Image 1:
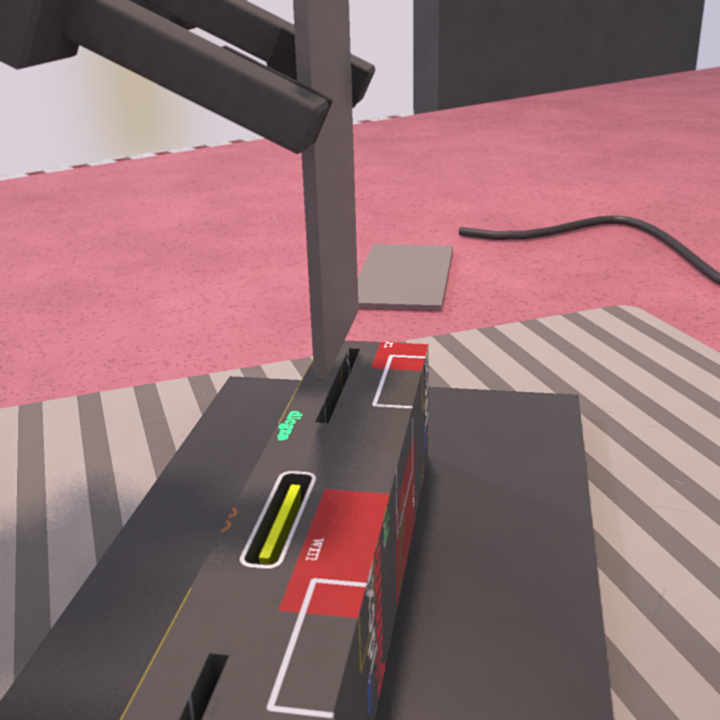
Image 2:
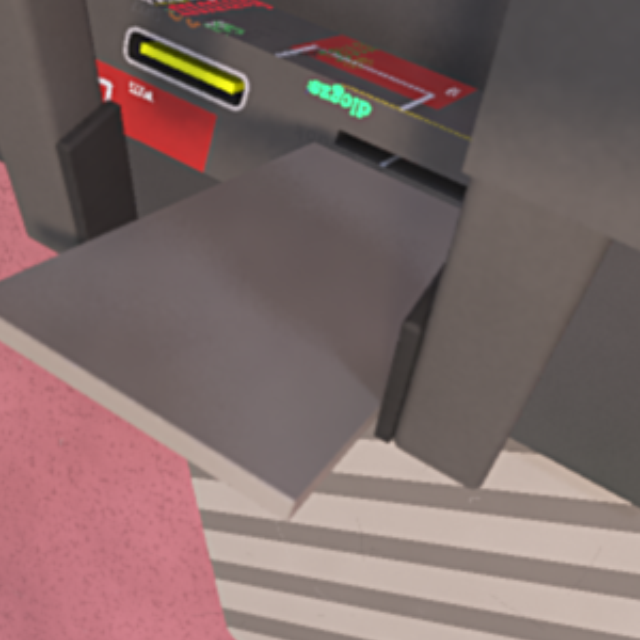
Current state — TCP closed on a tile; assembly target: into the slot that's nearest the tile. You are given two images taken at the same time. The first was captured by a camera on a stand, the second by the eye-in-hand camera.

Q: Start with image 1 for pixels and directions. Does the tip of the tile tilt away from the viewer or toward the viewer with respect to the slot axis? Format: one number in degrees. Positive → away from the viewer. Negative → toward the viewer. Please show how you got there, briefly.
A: If it were straight, the tile would be seen about 66° from end-on
It's seen about 66° from end-on
Its rear end leans 66 - 66 = 0°
=> 0
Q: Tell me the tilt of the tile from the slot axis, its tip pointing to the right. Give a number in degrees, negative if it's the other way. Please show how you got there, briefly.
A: Tip at (338, 342)
50 mm back along its center line: (329, 137)
If it were straight, that would be at (329, 137)
The difference has a component of 0.0 px to the right
At about 4.48 px/mm, that's 0.0 / 4.48 = 0.0 mm
Its rear end leans asin(0.0 / 50) = 0° that way
=> 0
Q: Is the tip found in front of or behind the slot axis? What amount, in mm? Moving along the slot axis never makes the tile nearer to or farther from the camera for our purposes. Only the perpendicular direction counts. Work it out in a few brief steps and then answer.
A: Image 1: tip at (338, 342), slot at (339, 382)
Image 2: tip at (412, 195), slot at (433, 180)
Let g be the gap along the axis, d the offset away from image 1's camera, and s the offset to the right in image 1
s ≈ 0.1 mm
In image 1 it looks 9.9 mm out along the axis: 0.9 g + 0.44 d = 9.9
In image 2 it looks 4.4 mm out along the axis: 0.39 g - 0.65 d + 0.65 s = 4.4
Solving: g = 11.0 mm, d = -0.1 mm
=> In front, 0.1 mm
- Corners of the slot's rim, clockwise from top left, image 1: (348, 348), (360, 348), (328, 423), (314, 422)
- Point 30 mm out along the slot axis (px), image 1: (334, 269)
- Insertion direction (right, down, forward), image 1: [0.03, 0.90, 0.42]
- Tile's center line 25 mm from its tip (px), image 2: (356, 233)
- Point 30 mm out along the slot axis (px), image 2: (371, 222)
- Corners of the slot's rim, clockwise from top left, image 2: (339, 129), (543, 220), (535, 235), (334, 144)
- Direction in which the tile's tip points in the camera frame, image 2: [0.50, -0.35, 0.79]
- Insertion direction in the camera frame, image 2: [0.50, -0.35, 0.79]
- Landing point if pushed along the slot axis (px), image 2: (433, 180)
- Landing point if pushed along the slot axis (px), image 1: (340, 382)
